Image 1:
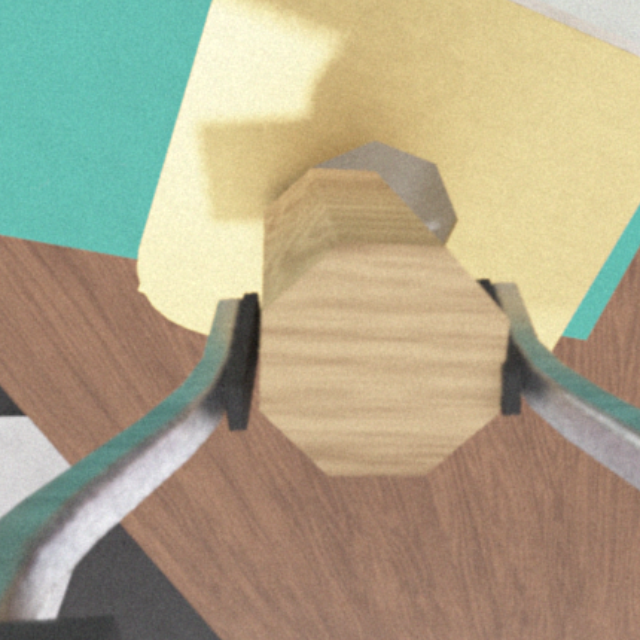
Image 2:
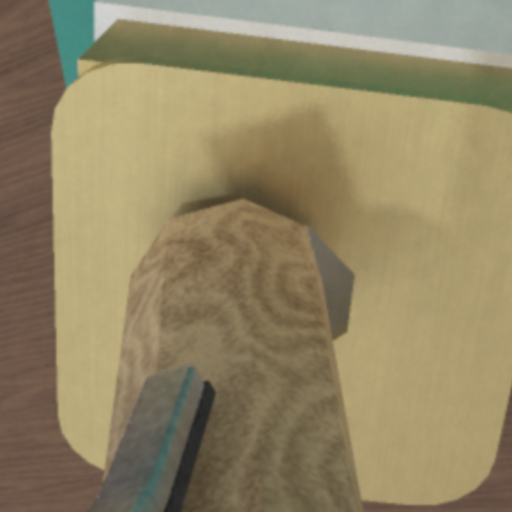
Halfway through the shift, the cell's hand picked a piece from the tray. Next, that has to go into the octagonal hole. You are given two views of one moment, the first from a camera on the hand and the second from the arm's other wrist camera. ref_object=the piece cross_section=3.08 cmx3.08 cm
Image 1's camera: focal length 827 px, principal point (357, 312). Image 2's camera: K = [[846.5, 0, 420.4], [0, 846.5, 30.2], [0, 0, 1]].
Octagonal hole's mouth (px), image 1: (375, 221)
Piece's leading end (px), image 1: (339, 245)
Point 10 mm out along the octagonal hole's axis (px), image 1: (377, 241)
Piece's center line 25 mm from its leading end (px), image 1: (351, 277)
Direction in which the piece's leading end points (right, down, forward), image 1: [-0.10, -0.30, 0.95]
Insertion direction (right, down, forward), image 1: [-0.02, -0.49, 0.87]
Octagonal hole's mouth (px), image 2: (265, 294)
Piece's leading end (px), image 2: (229, 278)
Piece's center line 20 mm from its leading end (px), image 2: (231, 361)
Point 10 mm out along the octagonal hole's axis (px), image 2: (255, 332)
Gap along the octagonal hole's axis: 4 mm
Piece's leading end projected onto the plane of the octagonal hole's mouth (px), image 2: (234, 265)
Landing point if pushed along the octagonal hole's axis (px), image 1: (339, 237)
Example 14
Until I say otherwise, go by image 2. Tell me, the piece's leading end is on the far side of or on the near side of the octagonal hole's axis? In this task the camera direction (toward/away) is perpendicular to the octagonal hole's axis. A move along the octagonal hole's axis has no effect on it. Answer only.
Near side
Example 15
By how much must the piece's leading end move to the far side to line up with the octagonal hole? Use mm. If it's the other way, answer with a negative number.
4
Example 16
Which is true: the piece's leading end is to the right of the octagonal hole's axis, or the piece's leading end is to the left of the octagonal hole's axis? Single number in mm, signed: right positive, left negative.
-7
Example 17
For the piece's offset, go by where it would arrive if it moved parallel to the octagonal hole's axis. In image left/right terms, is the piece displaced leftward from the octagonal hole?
Yes
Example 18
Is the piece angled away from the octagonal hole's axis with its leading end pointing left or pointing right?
Left
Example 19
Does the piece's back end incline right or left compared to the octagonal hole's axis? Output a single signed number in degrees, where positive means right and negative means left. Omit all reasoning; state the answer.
12.8
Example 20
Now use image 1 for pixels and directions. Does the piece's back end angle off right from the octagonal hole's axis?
Yes
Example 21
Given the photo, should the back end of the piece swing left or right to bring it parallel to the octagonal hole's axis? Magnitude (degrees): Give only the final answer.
5.4° left
